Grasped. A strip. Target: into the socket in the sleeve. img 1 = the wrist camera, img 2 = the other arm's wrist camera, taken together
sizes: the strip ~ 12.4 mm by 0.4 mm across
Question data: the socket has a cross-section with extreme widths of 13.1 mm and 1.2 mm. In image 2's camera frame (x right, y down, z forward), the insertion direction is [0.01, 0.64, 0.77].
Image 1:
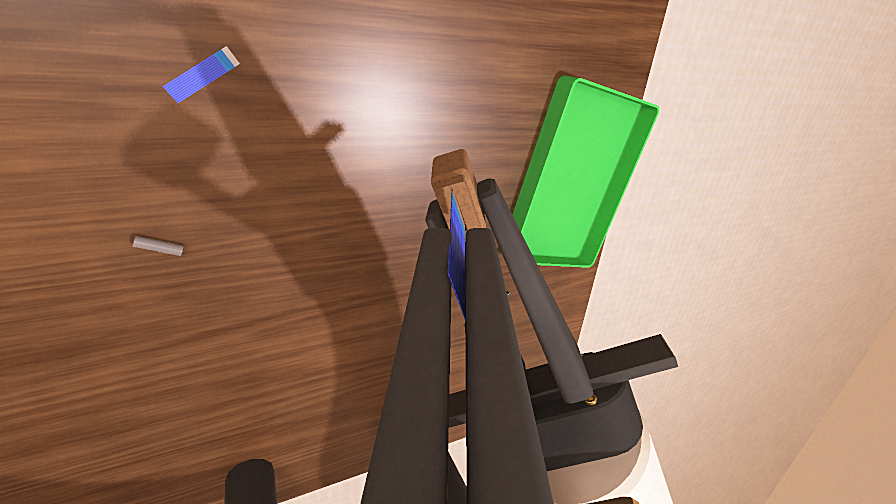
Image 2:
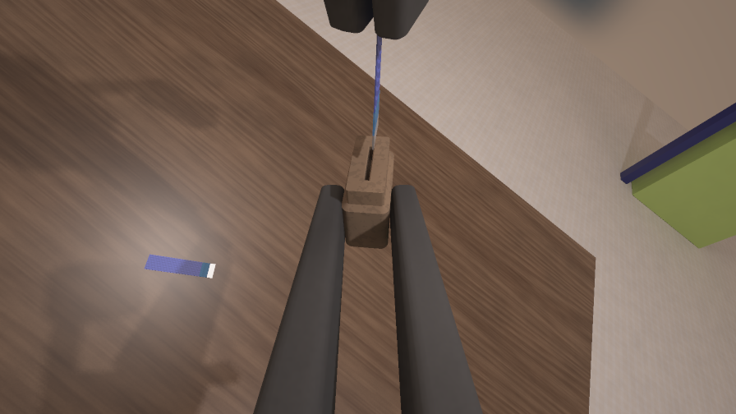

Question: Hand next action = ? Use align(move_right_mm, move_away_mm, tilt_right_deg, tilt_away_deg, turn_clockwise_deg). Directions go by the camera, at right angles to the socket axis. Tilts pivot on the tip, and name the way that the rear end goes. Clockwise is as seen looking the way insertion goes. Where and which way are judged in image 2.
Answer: align(-1.6, -4.9, -2, -7, 0)
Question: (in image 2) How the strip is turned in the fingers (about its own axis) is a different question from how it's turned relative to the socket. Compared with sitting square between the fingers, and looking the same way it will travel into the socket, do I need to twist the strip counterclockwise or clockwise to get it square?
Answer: clockwise
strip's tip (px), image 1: [458, 207]
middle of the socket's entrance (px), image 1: [459, 214]
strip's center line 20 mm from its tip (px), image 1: [458, 235]
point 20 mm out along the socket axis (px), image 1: [460, 250]
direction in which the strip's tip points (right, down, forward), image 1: [0.02, -0.47, 0.88]
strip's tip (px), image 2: [375, 136]
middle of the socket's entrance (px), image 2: [369, 161]
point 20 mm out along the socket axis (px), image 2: [368, 94]
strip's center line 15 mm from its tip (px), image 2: [377, 81]
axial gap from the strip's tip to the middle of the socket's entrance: 4.4 mm
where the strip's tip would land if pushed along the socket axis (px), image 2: [375, 149]
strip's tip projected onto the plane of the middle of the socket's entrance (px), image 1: [458, 200]
